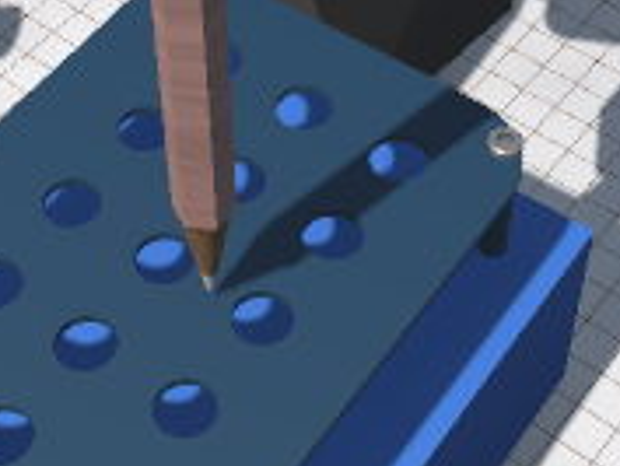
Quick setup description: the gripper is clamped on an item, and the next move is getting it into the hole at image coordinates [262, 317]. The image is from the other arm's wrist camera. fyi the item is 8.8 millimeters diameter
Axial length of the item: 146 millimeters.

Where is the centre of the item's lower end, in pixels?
[210, 288]
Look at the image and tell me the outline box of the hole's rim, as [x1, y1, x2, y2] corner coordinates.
[230, 290, 294, 345]
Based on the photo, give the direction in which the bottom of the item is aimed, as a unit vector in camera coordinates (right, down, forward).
[0.02, 0.66, 0.75]
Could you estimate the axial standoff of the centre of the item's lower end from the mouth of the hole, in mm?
2.1
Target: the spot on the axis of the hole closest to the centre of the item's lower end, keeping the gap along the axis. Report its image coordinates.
[262, 309]
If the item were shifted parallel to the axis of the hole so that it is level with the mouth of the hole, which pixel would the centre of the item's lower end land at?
[211, 296]
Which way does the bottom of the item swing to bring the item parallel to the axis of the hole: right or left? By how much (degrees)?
0°
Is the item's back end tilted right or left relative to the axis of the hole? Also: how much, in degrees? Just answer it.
0°
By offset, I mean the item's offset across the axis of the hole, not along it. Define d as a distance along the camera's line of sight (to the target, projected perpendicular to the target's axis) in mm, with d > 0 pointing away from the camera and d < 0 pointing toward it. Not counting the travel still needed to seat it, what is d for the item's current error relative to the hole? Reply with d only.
4.1
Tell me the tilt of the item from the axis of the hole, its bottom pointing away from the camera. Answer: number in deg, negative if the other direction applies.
1
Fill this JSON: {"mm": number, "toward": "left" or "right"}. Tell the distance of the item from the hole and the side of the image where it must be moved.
{"mm": 7.1, "toward": "right"}
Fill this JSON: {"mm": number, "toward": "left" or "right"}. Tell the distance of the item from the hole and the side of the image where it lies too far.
{"mm": 7.1, "toward": "left"}
